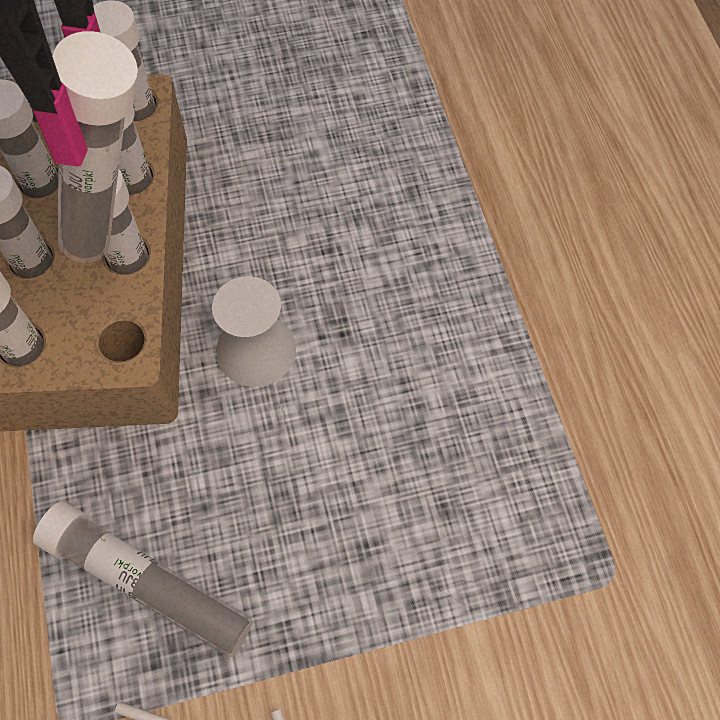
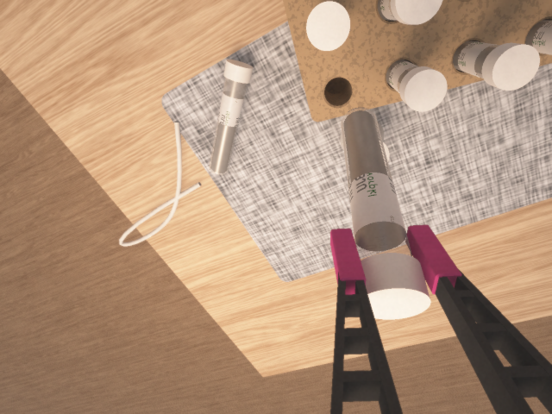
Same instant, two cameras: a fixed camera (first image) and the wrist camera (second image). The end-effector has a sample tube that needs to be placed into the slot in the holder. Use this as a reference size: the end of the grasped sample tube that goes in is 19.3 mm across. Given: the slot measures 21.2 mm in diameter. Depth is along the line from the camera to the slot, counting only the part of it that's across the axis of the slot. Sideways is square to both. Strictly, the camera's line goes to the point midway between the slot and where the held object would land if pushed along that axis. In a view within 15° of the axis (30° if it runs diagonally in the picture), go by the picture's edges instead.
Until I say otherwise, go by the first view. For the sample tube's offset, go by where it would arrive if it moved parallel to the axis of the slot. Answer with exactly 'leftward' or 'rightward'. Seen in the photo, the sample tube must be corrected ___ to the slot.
leftward
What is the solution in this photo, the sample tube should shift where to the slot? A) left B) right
A
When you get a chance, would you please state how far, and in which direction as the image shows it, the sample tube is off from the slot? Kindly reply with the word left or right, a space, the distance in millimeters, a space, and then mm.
right 5 mm
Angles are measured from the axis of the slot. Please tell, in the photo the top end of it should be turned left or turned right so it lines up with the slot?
left
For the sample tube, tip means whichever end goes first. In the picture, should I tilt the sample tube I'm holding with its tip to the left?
No
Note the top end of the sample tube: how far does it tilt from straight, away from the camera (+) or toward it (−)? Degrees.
-11°
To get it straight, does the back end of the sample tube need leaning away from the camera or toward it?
Away from the camera
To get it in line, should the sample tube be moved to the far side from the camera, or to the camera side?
To the camera side, 4 mm.
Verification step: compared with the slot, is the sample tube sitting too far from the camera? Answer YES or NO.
YES
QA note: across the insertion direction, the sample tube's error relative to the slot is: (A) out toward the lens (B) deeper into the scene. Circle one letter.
B
